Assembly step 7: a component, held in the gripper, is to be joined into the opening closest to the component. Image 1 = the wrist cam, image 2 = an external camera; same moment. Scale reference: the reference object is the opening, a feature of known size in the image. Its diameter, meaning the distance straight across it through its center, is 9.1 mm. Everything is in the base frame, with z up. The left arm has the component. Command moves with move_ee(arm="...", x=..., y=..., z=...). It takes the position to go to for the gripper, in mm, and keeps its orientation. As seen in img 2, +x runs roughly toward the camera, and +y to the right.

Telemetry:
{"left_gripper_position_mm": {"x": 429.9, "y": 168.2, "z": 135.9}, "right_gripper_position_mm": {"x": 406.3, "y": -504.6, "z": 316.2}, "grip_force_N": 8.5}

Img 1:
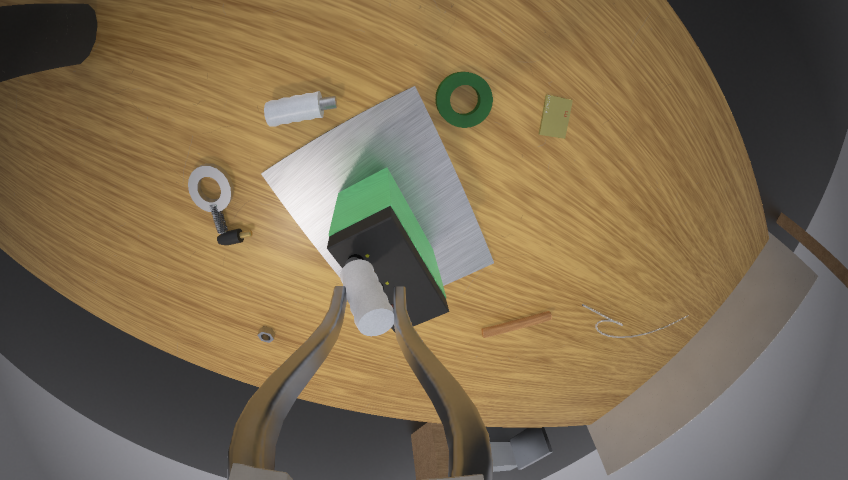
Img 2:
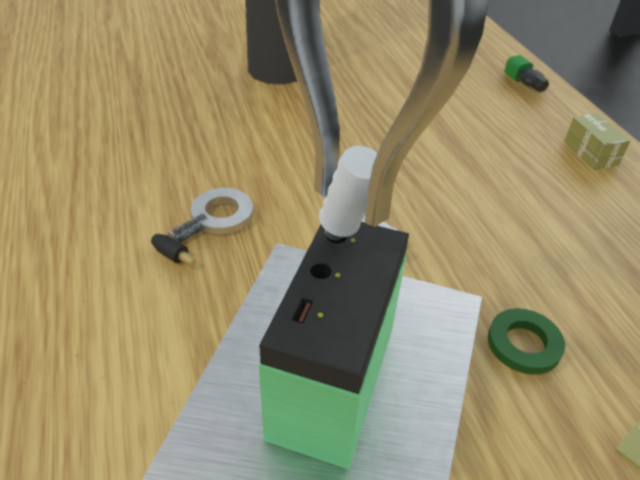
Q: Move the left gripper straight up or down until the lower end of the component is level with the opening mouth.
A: move_ee(arm="left", x=429.9, y=168.2, z=134.5)

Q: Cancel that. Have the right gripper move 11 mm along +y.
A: move_ee(arm="right", x=406.3, y=-493.6, z=316.2)
